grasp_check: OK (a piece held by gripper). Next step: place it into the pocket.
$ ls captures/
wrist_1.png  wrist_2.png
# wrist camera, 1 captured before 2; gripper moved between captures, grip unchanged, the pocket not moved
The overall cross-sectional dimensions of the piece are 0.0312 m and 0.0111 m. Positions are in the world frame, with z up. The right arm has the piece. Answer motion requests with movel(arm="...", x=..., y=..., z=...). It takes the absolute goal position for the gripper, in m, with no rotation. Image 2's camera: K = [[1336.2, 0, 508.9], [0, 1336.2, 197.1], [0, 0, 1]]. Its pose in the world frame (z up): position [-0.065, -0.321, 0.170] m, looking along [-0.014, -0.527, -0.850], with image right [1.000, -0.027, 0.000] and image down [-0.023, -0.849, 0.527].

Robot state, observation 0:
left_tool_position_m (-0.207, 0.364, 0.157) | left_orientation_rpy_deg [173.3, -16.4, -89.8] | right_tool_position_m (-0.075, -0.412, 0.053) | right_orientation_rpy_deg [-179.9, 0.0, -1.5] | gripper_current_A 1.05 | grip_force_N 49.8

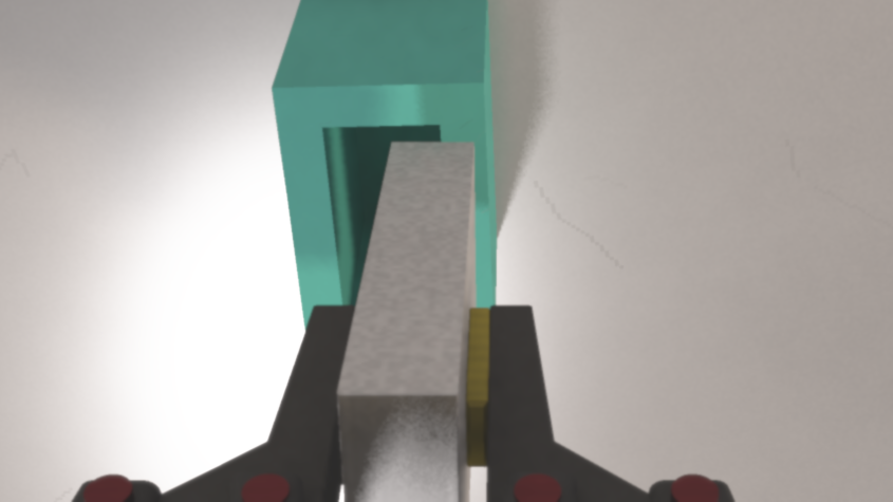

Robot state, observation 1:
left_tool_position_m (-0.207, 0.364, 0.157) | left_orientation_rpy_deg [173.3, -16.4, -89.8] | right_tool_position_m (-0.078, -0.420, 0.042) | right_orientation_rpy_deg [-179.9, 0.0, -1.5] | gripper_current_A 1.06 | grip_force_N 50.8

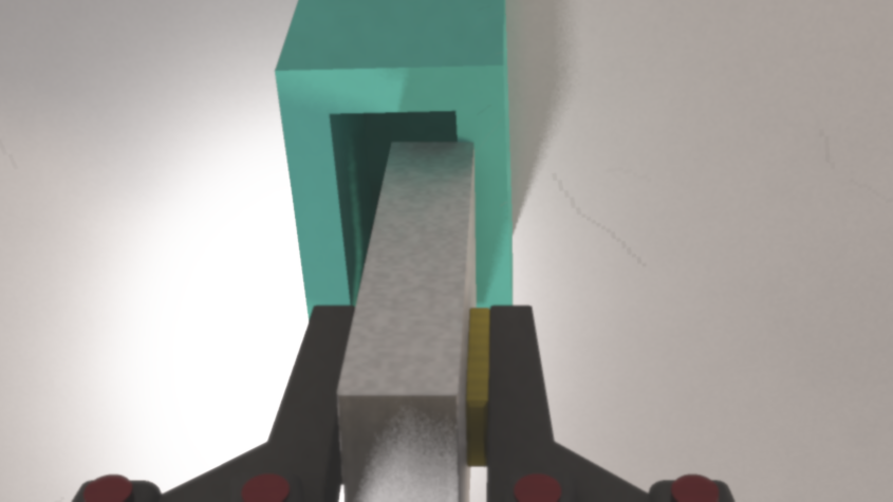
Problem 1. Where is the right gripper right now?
(-0.078, -0.420, 0.042)
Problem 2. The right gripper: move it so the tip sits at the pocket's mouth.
movel(arm="right", x=-0.083, y=-0.418, z=0.040)
